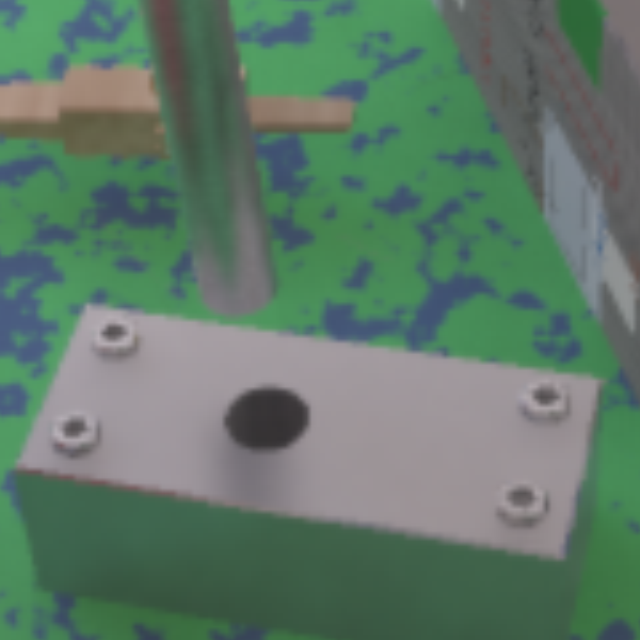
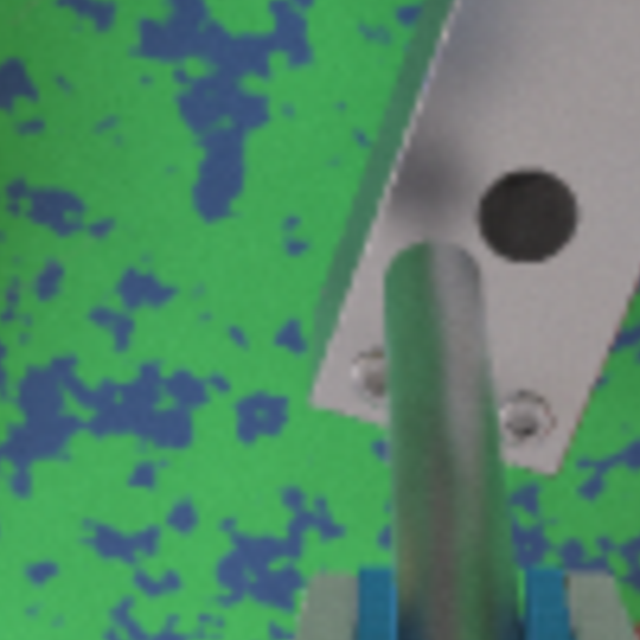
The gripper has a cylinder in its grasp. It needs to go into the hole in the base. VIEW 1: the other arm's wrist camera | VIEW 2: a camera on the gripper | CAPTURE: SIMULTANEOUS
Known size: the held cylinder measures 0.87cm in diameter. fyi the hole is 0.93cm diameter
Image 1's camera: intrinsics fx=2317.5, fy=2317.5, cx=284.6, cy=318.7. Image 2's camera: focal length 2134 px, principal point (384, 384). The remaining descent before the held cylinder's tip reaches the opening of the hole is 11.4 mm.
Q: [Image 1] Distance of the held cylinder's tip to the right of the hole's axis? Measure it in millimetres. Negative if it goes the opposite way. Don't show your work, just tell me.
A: -2

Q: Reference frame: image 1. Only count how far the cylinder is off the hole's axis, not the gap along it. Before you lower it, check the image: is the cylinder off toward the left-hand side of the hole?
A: Yes

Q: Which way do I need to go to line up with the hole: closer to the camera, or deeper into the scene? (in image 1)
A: Closer to the camera.

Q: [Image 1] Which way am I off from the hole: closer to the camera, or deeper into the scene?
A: Deeper into the scene.

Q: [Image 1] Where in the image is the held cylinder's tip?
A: (239, 287)

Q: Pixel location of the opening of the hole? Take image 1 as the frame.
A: (267, 418)

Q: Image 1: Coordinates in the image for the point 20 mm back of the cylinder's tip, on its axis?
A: (212, 150)

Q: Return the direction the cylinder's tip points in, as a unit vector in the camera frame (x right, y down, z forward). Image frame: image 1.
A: [0.12, 0.68, 0.72]

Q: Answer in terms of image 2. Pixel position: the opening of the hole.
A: (527, 216)

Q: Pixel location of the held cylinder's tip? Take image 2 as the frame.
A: (433, 284)

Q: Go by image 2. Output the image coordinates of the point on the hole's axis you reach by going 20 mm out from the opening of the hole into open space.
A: (543, 308)

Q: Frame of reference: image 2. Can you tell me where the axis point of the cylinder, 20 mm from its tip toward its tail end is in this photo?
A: (441, 402)

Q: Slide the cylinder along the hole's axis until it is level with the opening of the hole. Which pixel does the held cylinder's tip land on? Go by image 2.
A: (429, 233)

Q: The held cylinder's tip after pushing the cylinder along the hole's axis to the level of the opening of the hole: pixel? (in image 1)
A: (246, 360)
